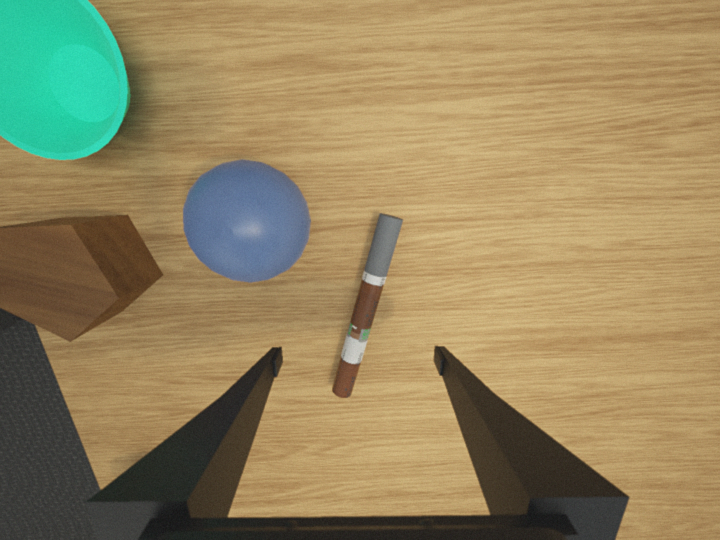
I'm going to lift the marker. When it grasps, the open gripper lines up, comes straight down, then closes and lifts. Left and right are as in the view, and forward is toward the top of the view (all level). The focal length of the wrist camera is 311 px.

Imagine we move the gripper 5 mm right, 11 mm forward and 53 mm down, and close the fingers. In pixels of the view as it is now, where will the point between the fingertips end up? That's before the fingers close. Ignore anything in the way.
(364, 299)

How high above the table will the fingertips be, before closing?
5 mm

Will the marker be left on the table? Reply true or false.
false

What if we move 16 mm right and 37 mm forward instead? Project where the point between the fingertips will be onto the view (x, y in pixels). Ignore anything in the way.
(387, 292)

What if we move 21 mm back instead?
(358, 385)

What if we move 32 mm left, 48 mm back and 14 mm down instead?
(309, 406)

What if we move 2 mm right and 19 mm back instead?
(361, 381)

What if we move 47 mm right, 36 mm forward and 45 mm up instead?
(477, 335)

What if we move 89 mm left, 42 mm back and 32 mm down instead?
(232, 380)
